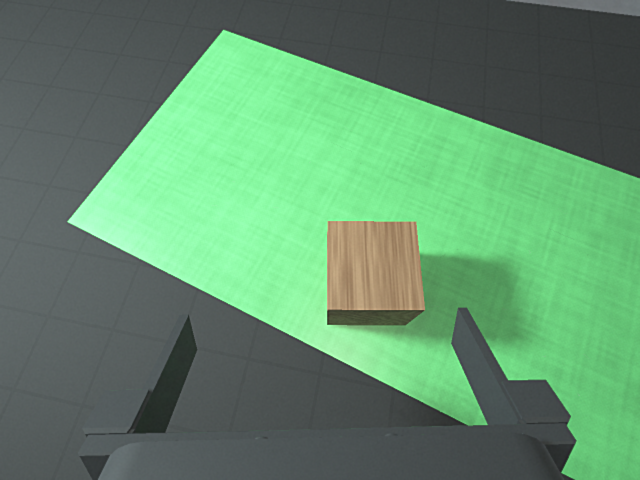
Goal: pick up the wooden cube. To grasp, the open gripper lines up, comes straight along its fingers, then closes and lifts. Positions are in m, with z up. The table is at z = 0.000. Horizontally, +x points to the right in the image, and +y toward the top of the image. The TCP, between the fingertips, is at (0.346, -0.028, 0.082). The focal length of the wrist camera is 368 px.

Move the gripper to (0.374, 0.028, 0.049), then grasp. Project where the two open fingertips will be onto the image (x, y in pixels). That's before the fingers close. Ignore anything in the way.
(277, 235) and (471, 230)

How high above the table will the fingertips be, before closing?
0.049 m

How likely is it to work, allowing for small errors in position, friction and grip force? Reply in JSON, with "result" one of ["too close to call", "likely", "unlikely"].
{"result": "likely"}

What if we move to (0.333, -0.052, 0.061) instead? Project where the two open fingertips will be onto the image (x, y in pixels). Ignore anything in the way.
(172, 393) and (415, 387)
